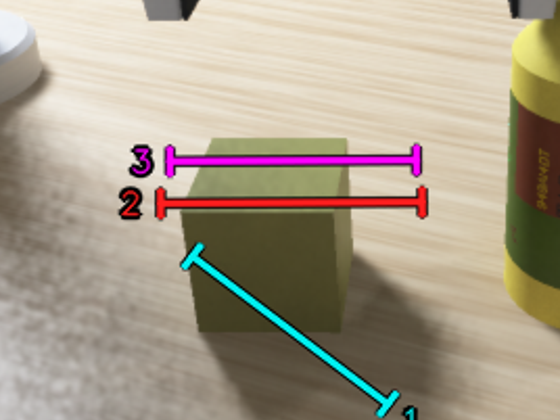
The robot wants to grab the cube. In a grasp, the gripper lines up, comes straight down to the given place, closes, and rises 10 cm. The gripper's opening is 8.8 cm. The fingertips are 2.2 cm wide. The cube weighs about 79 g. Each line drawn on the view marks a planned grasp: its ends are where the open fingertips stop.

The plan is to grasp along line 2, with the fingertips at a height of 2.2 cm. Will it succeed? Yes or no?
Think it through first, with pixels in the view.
Open fingertips: (160, 203) and (422, 202)
Way in: clear.
The fingers overlap it by 2.3 cm from their tips.
Width at the pads: 4.4 cm
Once gripped, the pads press on it head-on.
Weight: about 79 g
Center of mass: (274, 232), 1.8 cm horizontally from the middle of where it's gripped
The pads can hold that.
Answer: Yes
